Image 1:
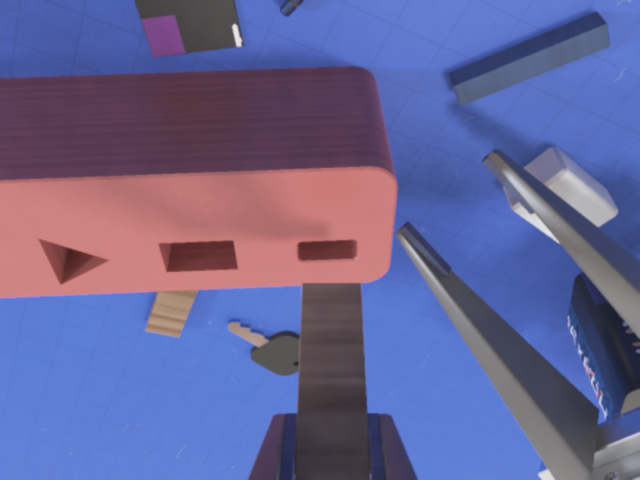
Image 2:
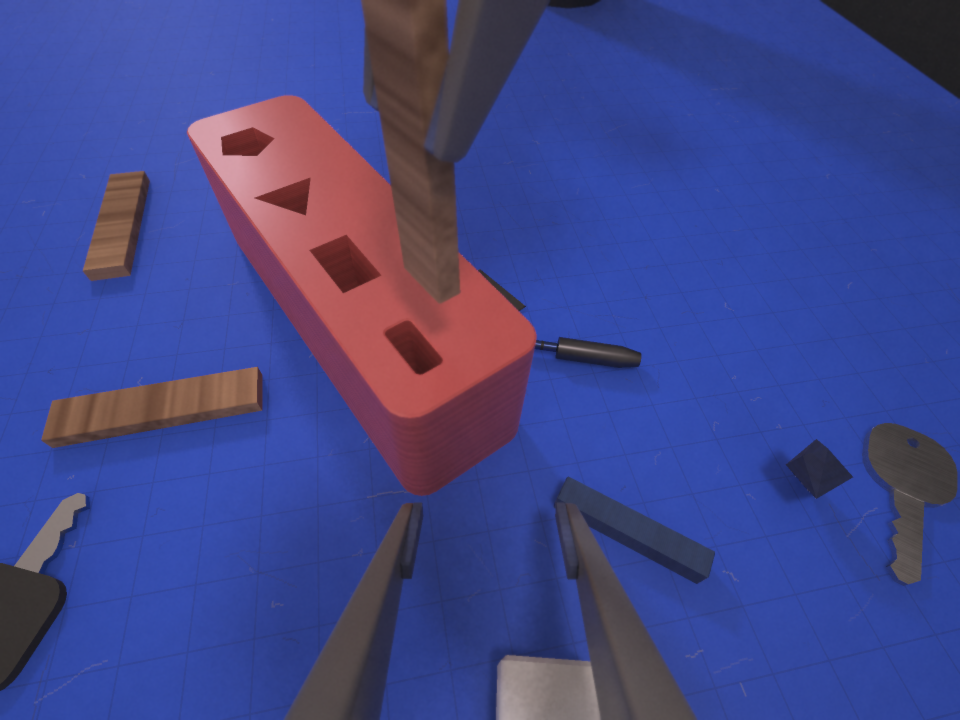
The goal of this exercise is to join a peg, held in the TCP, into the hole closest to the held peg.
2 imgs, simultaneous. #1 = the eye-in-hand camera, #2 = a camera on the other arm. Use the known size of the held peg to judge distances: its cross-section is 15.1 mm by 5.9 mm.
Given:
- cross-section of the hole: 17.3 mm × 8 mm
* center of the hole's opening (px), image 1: (327, 251)
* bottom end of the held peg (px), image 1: (331, 290)
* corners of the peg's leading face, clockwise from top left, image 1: (301, 283), (361, 282), (360, 297), (302, 297)
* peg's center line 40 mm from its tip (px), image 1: (332, 436)
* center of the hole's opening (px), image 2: (413, 345)
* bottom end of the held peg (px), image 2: (431, 279)
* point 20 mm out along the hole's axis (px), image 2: (406, 291)
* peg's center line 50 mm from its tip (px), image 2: (405, 36)
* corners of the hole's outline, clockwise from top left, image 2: (382, 331), (408, 317), (445, 360), (418, 375)
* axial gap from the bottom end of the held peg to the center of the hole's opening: 20.1 mm
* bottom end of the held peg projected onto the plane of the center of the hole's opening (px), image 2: (434, 334)
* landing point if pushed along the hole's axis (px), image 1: (327, 235)
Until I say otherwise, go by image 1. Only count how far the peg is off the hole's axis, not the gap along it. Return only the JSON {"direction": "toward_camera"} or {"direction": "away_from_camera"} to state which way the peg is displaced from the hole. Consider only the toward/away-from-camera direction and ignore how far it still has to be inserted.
{"direction": "toward_camera"}
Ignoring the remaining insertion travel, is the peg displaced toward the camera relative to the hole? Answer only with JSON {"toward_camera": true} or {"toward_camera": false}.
{"toward_camera": true}
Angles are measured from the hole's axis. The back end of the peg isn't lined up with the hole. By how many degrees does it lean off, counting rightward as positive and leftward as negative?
-2.9°
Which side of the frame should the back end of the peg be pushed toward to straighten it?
Right
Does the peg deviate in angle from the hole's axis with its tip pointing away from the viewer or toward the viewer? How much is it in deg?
toward, 0.5°
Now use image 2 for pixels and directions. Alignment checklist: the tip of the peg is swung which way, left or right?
right
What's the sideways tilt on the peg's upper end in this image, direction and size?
Left, 2.0°
